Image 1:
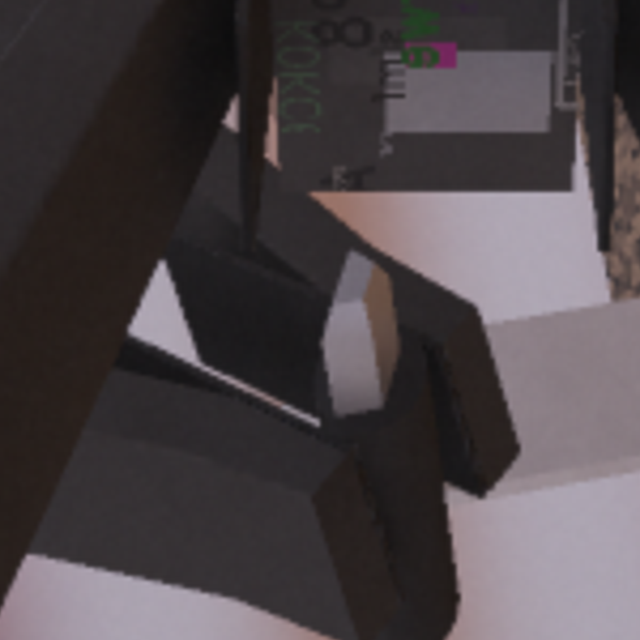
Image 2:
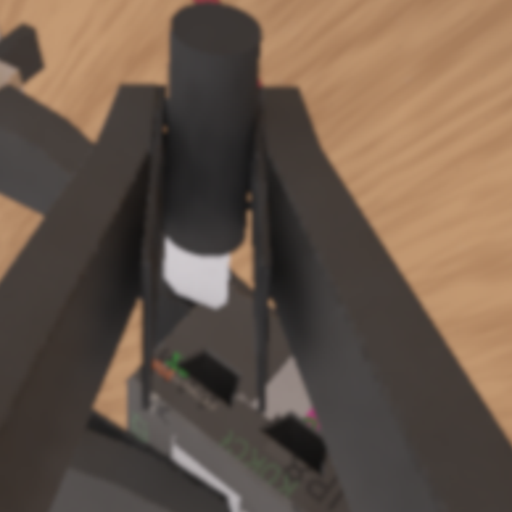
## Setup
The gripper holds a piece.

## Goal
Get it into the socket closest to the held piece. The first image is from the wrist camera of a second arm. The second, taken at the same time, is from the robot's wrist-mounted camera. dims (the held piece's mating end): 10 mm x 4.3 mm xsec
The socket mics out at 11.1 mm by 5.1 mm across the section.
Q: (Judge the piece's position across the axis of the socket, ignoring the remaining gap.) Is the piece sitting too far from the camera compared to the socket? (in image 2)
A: No

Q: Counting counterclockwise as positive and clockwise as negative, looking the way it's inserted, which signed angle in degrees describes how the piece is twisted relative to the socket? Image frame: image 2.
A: 13.5°

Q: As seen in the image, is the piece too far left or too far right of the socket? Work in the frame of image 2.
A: Too far left

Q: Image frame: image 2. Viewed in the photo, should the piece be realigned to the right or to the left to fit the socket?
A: Right

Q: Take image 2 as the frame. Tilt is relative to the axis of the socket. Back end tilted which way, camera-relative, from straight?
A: Away from the camera.

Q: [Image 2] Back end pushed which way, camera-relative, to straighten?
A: Toward the camera.

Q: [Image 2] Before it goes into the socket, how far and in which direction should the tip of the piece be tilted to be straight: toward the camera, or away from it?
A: 6.0° away from the camera
